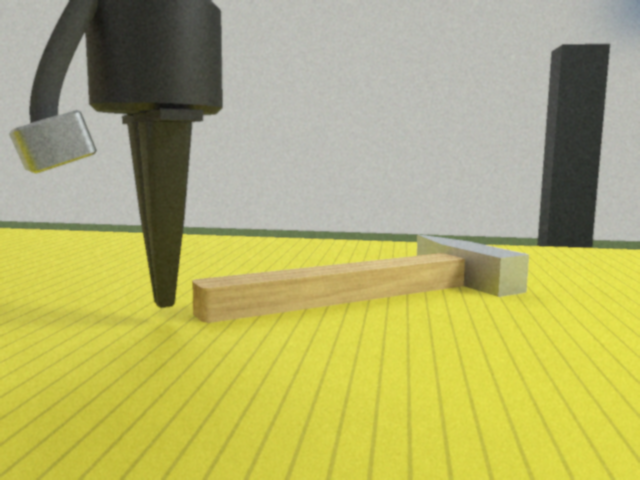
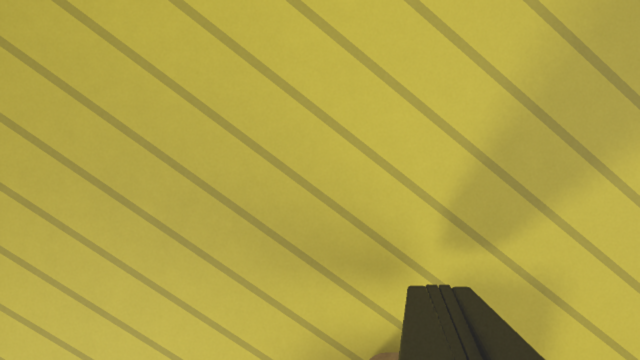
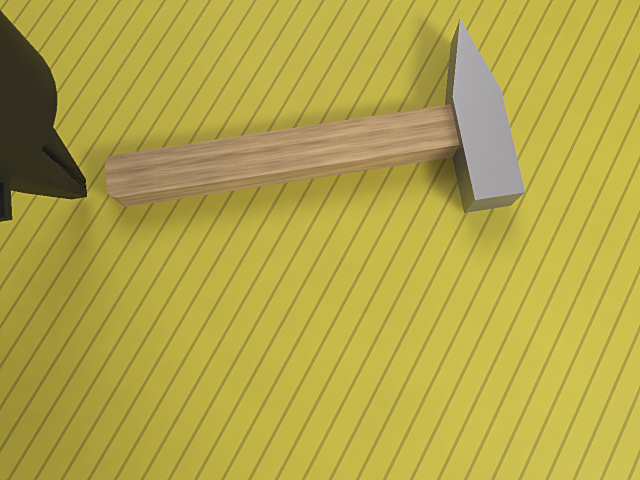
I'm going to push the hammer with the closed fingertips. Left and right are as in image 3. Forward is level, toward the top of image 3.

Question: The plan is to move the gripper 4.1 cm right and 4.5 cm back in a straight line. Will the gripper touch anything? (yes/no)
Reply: no
